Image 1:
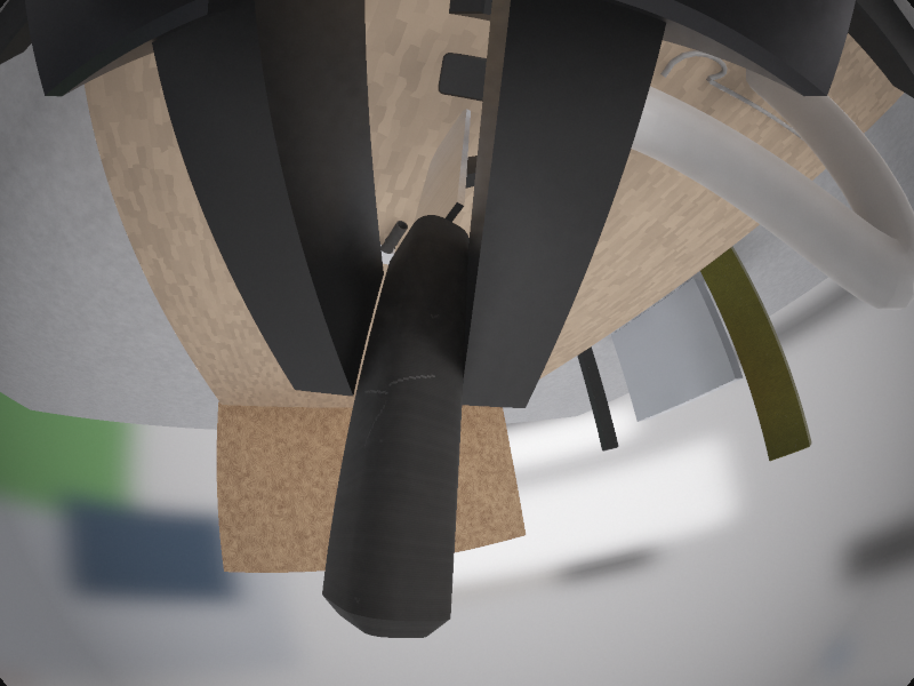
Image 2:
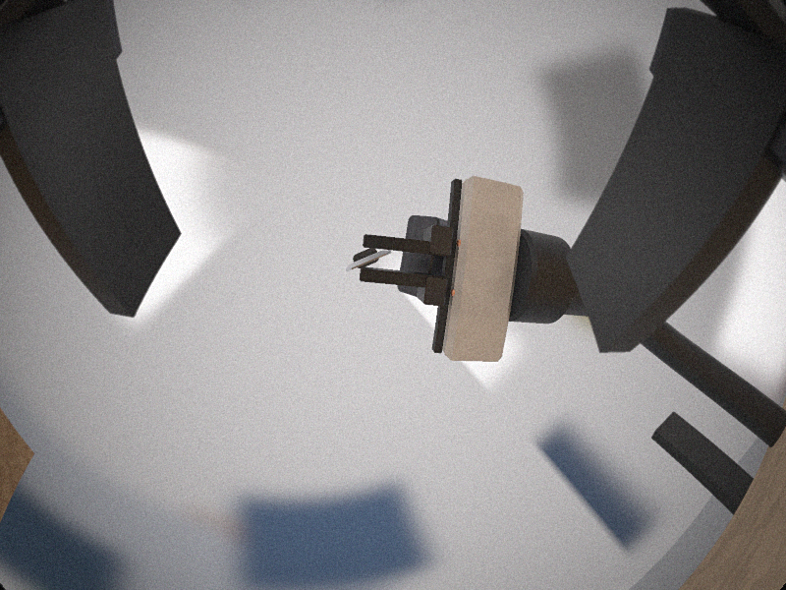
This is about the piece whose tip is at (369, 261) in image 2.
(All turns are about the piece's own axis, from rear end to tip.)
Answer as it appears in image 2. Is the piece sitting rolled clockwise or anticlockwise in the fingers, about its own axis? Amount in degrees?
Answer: 29° anticlockwise
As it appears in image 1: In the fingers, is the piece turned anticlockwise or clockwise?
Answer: Clockwise
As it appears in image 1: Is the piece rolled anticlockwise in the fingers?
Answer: No
